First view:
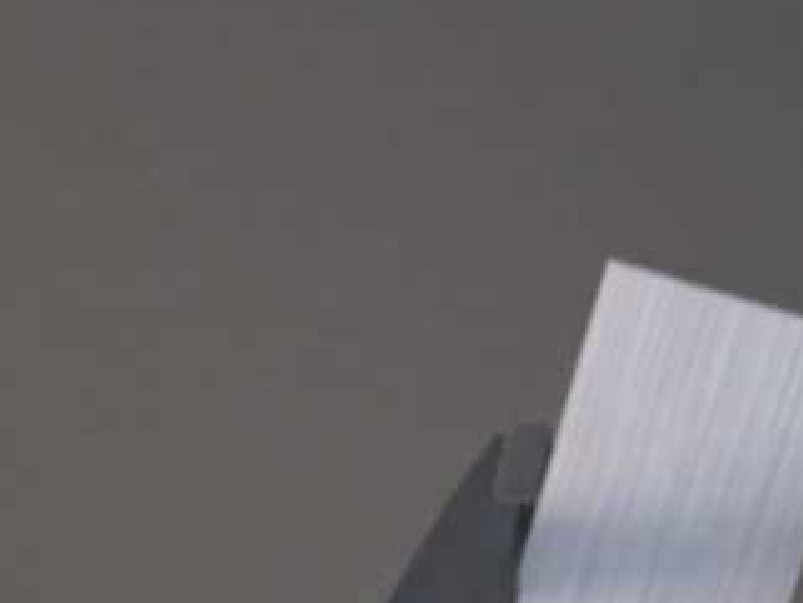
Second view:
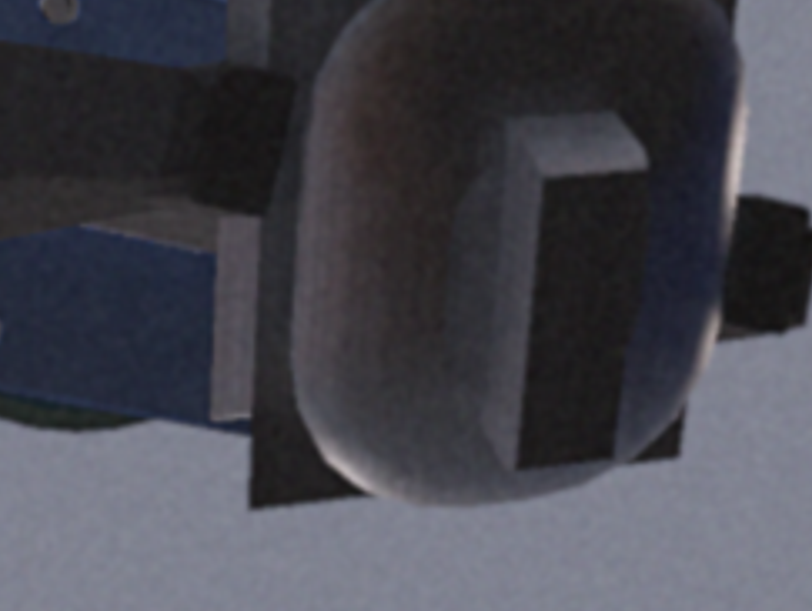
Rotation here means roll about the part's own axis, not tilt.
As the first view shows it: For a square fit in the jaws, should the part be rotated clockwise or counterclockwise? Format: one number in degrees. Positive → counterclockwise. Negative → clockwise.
17
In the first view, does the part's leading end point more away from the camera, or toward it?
Away
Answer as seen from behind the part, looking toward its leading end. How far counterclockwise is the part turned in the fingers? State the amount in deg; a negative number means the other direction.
-17
